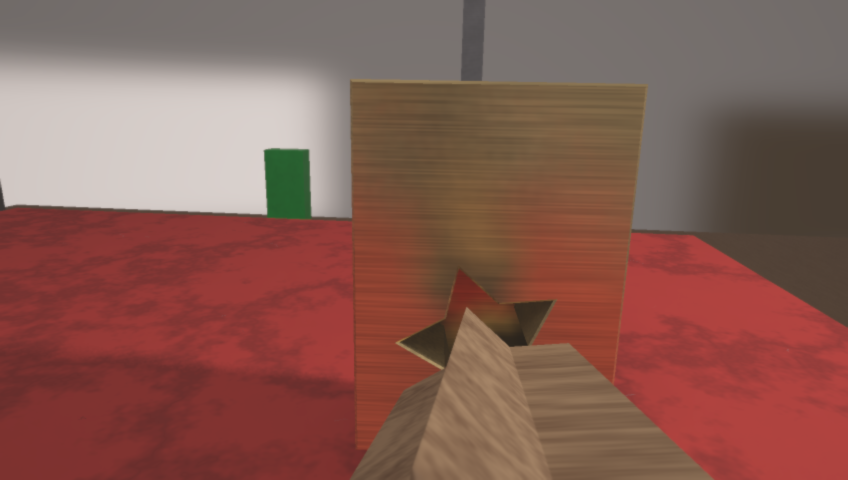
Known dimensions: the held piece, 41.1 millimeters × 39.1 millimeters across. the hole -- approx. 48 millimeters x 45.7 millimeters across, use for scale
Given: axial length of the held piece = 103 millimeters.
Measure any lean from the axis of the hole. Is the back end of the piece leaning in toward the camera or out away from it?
toward
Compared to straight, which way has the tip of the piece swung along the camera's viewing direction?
Away from the camera
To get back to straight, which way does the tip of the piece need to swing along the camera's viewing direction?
Toward the camera
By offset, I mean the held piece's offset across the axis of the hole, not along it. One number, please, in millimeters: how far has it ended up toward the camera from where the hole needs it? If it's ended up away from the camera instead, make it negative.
+3.1 mm
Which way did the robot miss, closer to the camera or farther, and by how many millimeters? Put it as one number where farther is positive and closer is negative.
-3.1 mm
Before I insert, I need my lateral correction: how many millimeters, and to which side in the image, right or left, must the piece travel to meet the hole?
0.8 mm, left
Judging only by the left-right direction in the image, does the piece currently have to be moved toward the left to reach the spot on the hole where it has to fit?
Yes
